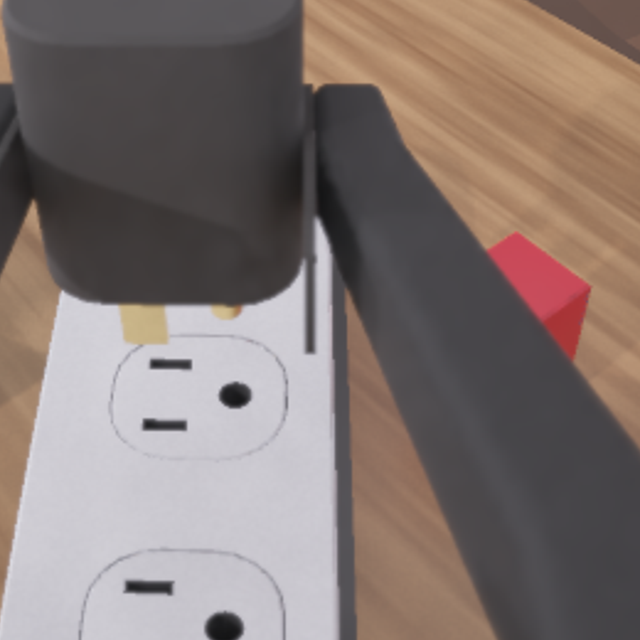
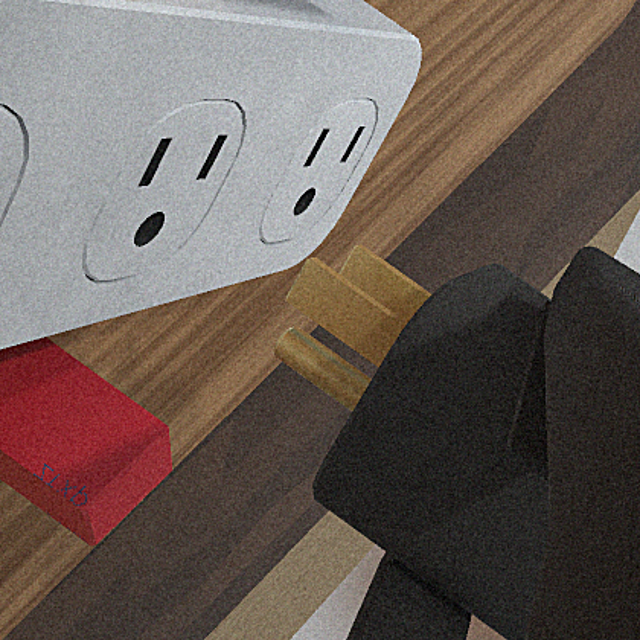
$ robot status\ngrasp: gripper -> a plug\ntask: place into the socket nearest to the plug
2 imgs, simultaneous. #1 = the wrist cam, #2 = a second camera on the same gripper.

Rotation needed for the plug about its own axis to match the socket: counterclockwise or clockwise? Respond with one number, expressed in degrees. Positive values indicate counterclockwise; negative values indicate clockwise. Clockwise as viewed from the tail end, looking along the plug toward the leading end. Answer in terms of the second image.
0
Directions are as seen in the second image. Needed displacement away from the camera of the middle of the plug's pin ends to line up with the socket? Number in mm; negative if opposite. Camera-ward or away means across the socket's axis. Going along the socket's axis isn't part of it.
+3
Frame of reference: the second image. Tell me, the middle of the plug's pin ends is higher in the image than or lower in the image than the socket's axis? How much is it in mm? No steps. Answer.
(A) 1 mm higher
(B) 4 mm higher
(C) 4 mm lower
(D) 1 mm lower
D
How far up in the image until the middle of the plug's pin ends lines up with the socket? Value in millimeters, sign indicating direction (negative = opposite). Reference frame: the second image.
+1
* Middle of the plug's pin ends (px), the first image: (186, 309)
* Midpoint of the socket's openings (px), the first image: (199, 394)
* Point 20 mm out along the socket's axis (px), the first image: (190, 312)
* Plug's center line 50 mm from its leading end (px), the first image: (160, 22)
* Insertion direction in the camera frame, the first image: [0.00, 0.82, 0.57]
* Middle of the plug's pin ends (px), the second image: (304, 302)
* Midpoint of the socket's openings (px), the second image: (168, 192)
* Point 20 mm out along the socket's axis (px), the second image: (290, 279)
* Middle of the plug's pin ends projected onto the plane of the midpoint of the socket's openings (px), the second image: (152, 193)
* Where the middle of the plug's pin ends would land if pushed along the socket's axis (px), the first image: (197, 411)
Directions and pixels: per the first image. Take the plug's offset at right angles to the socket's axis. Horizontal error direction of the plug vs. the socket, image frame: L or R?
L
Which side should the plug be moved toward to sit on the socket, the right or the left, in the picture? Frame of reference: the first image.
right
